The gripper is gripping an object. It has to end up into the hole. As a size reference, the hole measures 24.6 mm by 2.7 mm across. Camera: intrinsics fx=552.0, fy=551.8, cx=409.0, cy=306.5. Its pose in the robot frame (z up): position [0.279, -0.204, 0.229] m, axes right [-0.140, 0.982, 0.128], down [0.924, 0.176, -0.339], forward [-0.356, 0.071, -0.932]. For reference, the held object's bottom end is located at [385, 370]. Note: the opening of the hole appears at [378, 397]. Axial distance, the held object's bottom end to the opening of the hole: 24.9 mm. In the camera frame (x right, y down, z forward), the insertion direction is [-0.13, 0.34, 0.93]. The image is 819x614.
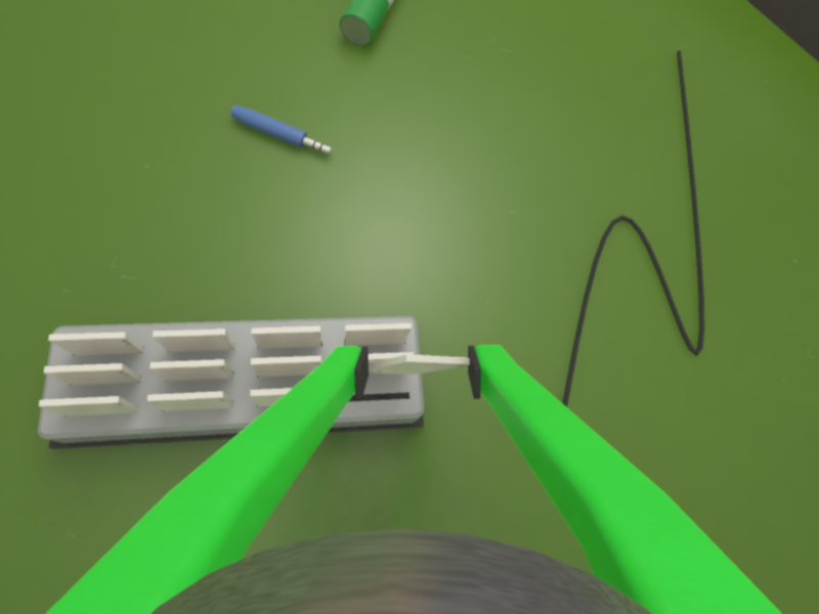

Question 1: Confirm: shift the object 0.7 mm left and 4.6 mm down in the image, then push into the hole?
No. Tilt the object's back end 26 degrees left and 6 degrees up in the image, pivoting on its leading end. Then make that move, and slide it straight in.
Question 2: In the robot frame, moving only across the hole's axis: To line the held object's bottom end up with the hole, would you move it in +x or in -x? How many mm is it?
+x, 4.6 mm
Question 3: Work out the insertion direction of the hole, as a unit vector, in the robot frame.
[0.00, 0.00, -1.00]
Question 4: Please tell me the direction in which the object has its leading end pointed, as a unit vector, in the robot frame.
[-0.04, -0.45, -0.89]
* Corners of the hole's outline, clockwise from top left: [345, 395], [409, 392], [409, 398], [345, 402]
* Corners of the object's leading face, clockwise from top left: [354, 366], [414, 368], [414, 374], [354, 372]
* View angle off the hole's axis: 11 degrees
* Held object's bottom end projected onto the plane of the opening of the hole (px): [379, 385]
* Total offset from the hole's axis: 4.6 mm
